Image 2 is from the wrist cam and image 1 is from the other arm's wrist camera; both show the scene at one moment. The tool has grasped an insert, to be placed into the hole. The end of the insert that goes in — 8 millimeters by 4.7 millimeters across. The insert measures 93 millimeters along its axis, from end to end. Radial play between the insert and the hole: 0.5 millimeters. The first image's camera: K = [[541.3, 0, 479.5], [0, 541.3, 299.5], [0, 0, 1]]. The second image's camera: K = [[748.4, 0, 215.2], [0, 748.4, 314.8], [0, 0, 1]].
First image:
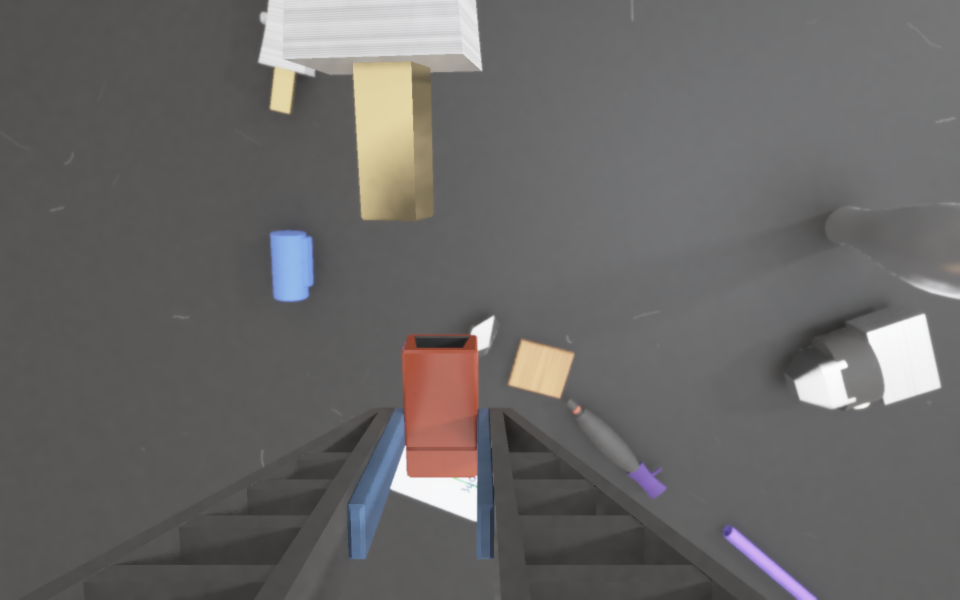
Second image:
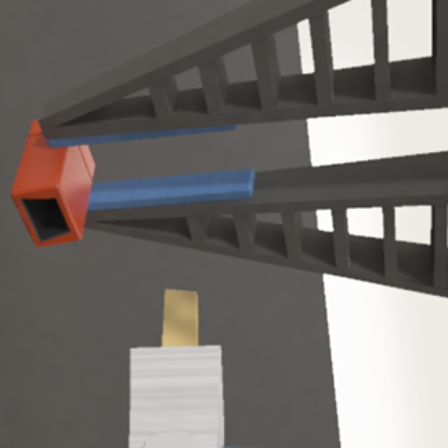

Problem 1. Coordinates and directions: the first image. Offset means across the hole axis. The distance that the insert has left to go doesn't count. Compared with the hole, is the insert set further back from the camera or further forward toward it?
Further forward
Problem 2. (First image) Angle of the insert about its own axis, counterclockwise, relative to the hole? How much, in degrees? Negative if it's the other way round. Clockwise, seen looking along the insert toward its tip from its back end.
-10
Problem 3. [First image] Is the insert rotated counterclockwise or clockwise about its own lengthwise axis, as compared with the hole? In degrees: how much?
Clockwise, 10°
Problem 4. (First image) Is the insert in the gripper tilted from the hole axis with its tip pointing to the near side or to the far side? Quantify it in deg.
0°
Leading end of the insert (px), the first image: (395, 218)
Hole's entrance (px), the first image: (441, 341)
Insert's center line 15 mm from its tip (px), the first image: (389, 79)
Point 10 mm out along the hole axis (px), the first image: (439, 284)
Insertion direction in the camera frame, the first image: [0.00, 0.97, 0.26]
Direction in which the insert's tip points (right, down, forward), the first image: [0.00, 0.97, 0.26]
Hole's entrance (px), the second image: (46, 218)
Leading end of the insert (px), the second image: (182, 307)
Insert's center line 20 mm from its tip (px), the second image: (179, 414)
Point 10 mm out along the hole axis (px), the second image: (37, 256)
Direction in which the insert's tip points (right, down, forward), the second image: [-0.01, -0.71, 0.70]
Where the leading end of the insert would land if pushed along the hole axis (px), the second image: (185, 210)
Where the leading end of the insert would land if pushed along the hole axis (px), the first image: (402, 405)
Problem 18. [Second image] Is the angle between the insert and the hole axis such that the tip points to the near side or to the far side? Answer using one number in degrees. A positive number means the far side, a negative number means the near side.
0
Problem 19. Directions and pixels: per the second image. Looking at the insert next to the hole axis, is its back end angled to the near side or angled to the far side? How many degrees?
0°
